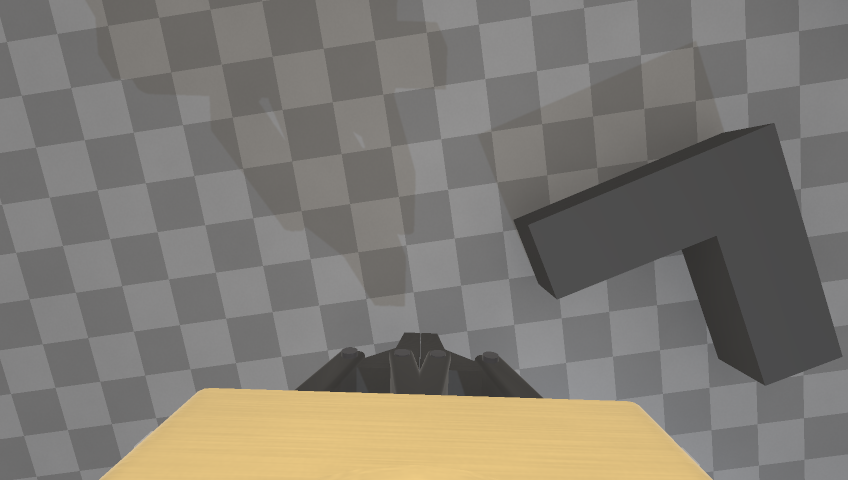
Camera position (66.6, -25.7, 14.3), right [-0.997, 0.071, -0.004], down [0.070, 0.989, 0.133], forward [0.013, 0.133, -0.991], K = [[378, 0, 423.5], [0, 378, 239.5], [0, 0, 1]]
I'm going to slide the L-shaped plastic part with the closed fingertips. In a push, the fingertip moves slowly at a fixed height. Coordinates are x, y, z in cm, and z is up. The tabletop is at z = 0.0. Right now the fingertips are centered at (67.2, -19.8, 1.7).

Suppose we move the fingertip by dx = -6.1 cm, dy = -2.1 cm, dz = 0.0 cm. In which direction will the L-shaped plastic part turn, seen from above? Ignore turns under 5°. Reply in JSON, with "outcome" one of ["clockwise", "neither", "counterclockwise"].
{"outcome": "neither"}
